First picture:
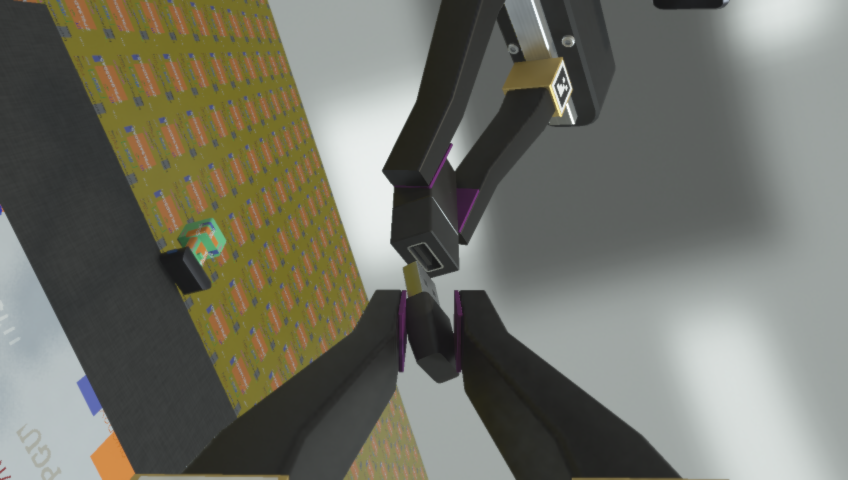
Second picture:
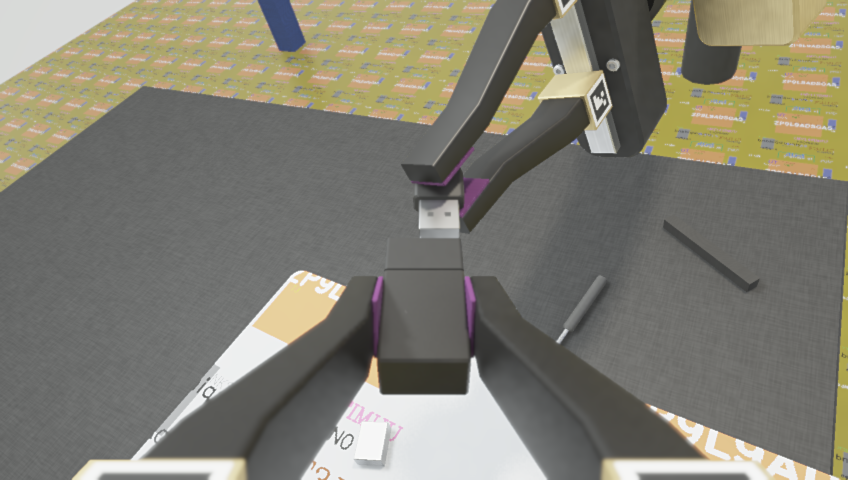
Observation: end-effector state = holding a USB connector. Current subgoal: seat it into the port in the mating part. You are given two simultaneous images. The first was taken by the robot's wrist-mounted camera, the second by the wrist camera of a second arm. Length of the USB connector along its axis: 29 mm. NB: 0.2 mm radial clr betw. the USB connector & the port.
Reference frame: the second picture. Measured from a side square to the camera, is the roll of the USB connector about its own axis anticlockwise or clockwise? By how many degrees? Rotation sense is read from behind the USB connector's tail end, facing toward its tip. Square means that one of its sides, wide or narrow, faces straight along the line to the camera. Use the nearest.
1 deg anticlockwise
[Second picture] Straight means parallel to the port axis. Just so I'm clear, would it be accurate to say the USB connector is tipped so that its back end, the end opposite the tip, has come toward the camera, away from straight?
Yes
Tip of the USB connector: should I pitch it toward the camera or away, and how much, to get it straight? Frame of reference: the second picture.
Toward, 11°
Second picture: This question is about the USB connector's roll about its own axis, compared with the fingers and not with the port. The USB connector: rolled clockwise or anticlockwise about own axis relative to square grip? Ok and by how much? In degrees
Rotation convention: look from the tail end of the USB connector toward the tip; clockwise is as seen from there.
25 deg anticlockwise
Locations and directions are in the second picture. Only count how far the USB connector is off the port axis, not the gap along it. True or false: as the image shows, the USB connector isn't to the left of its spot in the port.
True
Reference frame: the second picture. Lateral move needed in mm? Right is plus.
-4.6 mm
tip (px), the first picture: (418, 275)
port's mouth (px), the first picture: (425, 257)
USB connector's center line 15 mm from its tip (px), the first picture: (428, 319)
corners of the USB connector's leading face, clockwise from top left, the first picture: (401, 266), (416, 259), (435, 283), (421, 290)
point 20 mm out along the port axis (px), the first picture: (425, 316)
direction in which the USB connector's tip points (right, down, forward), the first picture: [-0.16, -0.70, 0.69]
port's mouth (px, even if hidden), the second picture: (424, 255)
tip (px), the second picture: (439, 233)
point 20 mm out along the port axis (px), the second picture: (424, 213)
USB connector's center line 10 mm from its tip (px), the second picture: (438, 209)
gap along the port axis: 9.5 mm
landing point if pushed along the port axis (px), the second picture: (440, 254)
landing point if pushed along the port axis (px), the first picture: (419, 248)
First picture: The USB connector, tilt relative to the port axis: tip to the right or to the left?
left
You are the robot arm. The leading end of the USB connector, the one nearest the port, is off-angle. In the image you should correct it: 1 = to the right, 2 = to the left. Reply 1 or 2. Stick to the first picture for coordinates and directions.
1
